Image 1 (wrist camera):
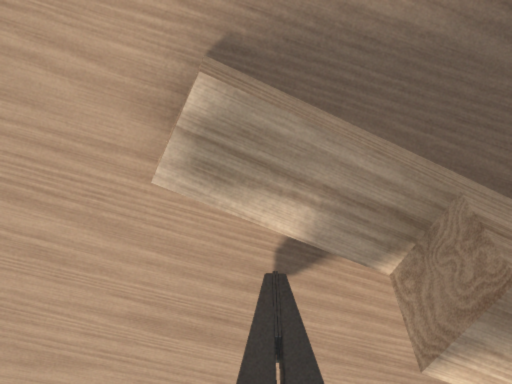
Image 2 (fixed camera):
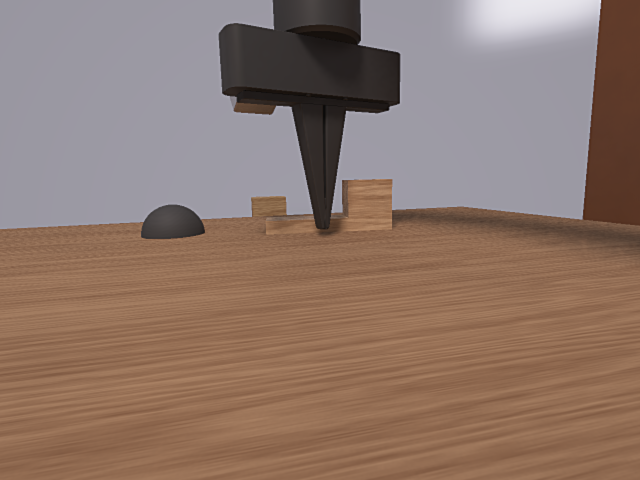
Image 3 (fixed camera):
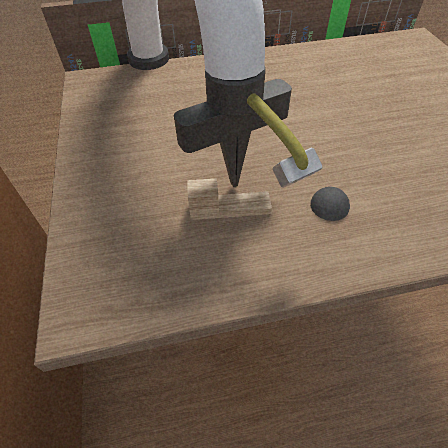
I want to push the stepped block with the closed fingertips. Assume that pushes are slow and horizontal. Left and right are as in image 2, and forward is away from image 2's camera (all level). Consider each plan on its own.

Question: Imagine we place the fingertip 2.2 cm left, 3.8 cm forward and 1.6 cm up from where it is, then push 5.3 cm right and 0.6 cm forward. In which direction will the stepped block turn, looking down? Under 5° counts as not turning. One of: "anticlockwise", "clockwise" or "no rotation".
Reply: no rotation

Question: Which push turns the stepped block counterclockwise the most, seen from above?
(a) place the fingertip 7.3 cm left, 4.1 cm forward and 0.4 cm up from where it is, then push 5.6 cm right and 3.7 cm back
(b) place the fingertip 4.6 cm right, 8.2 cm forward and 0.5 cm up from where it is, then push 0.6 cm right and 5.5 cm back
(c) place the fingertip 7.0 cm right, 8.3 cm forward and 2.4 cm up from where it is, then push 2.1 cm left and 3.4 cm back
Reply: (a)

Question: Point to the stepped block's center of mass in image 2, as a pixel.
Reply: (346, 210)
